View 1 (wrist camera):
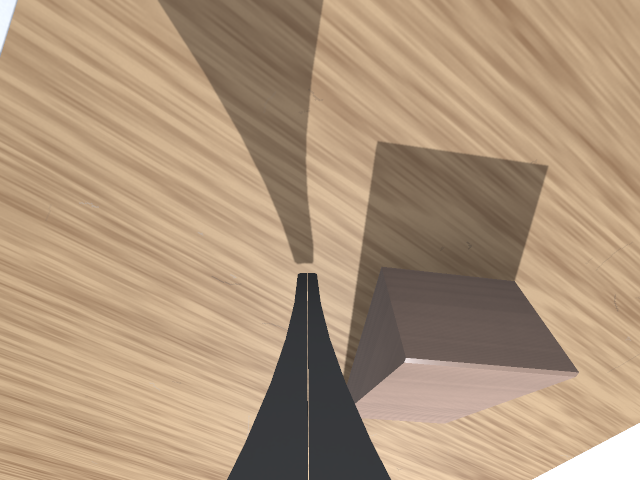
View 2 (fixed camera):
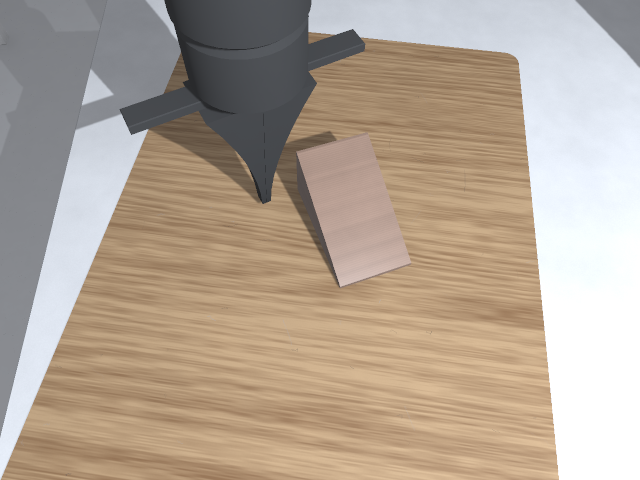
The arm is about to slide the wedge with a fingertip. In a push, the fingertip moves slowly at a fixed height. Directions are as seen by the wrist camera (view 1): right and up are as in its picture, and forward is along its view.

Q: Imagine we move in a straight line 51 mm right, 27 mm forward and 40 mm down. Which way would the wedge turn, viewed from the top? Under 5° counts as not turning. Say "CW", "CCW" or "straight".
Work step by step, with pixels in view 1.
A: The push goes from [307, 279] to [427, 366].
In view 1, it goes mostly right.
The center of mass is at [434, 360]. Projected to the push's height, it's at [428, 343].
The push's line passes below the center of mass.
Pushing right, below the center of mass, turns it counterclockwise.
Answer: CCW
